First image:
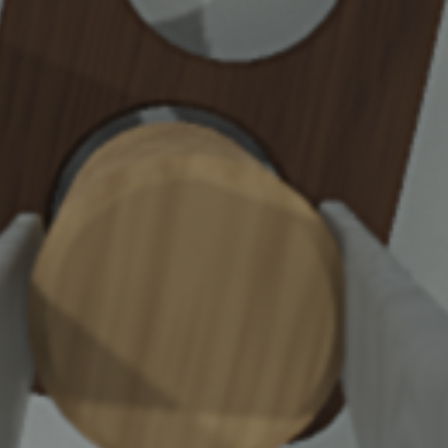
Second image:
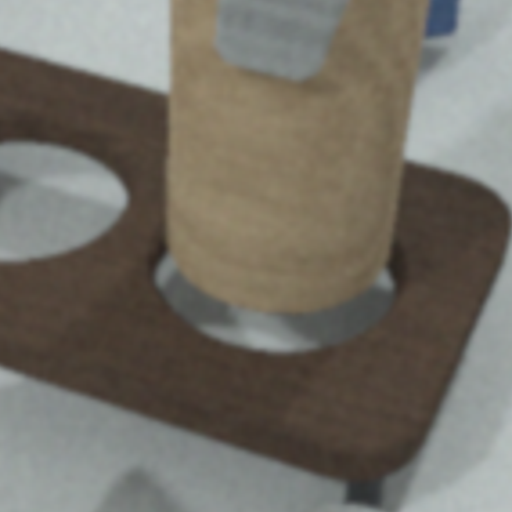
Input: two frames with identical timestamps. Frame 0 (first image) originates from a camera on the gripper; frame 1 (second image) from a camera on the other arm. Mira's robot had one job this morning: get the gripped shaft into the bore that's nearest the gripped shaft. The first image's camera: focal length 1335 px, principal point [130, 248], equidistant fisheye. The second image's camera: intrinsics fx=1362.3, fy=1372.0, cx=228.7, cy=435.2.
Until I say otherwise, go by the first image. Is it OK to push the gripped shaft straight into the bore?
Yes. It's lined up and straight, so guide it straight in.
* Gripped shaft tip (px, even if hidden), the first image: [170, 228]
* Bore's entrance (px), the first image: [170, 227]
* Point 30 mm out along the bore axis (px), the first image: [178, 260]
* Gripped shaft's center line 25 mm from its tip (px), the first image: [176, 254]
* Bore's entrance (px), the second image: [277, 260]
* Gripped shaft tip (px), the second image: [277, 250]
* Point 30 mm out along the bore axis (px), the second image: [294, 68]
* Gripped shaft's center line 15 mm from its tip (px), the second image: [285, 158]
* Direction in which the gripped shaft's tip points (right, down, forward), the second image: [-0.04, 0.68, 0.73]
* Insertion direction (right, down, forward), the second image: [-0.04, 0.68, 0.73]
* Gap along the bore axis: 1.9 mm
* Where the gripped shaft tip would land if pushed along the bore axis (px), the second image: [276, 260]
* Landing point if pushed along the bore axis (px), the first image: [169, 227]
